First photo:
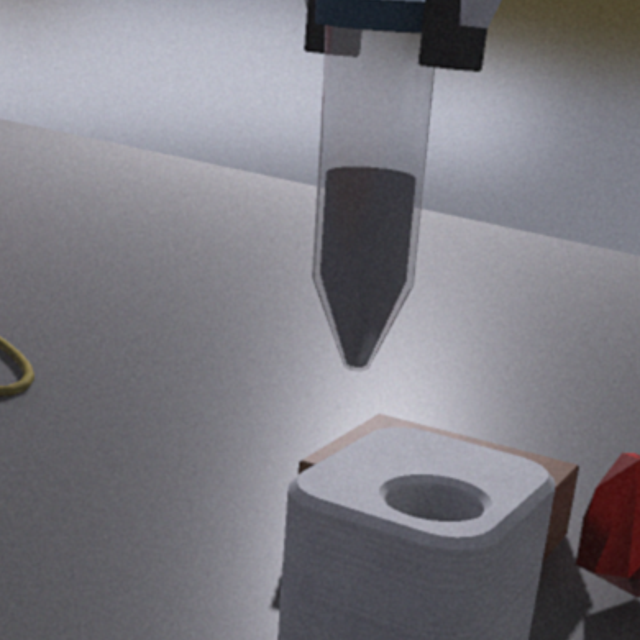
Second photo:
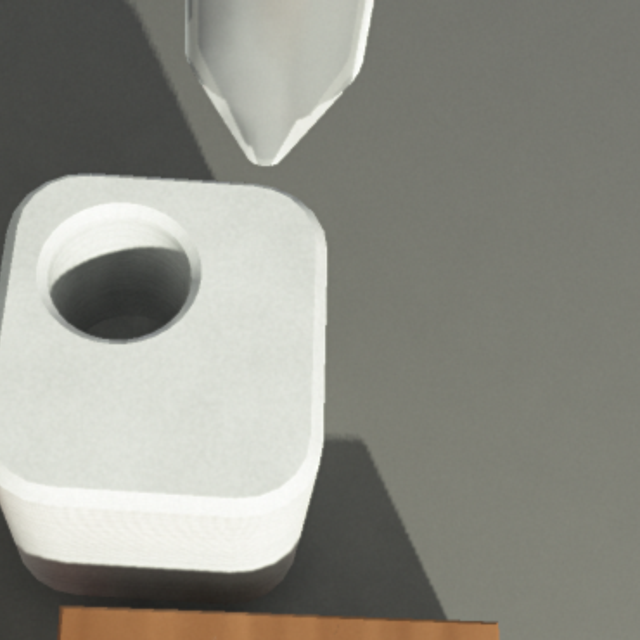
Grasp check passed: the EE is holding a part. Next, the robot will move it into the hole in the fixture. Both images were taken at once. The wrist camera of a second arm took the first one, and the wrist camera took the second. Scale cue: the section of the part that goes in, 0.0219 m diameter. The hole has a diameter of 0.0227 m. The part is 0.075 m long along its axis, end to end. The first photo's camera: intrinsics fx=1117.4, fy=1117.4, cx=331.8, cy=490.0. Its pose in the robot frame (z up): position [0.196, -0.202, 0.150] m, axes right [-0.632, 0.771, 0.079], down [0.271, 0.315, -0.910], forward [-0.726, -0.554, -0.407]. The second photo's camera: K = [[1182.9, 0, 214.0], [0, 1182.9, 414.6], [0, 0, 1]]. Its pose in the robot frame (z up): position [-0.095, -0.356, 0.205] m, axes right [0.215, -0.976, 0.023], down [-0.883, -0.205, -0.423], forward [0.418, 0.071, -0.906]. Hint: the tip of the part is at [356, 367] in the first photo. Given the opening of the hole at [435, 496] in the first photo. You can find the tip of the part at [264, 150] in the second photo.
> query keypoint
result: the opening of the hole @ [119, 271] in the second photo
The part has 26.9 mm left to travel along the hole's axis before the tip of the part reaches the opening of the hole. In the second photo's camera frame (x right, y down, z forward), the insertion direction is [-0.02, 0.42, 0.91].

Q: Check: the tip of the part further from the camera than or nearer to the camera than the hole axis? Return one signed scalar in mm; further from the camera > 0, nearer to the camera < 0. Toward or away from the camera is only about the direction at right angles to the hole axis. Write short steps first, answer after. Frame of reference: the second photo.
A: The second photo: lower end at [264, 150], hole at [119, 271]
The first photo: lower end at [356, 367], hole at [435, 496]
Let g be the gap along the axis, d the offset away from the second photo's camera, and s the offset to the right in the second photo
s ≈ 21.2 mm
In the second photo it looks 14.7 mm out along the axis: 0.53 g + 0.84 d - 0.09 s = 14.7
In the first photo it looks 26.3 mm out along the axis: 0.91 g - 0.38 d + 0.13 s = 26.3
Solving: g = 27.0 mm, d = 2.7 mm
Answer: 2.7
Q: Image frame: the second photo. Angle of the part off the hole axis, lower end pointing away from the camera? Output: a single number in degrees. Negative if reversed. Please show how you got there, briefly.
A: If it were straight, the part would be seen about 38° from end-on
It's seen about 40° from end-on
Its rear end leans 40 - 38 = 2° further from the camera, so its lower end points nearer to the camera
Answer: -2
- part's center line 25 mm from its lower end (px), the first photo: [364, 255]
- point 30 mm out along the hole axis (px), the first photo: [451, 370]
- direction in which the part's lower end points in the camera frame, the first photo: [-0.06, 0.90, 0.44]
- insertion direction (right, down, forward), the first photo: [-0.08, 0.91, 0.41]
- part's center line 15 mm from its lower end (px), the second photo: [271, 71]
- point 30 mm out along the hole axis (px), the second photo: [107, 151]
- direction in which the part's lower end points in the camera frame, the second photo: [-0.02, 0.46, 0.89]
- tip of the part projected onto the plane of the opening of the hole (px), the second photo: [254, 257]
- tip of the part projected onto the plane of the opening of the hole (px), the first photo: [346, 478]
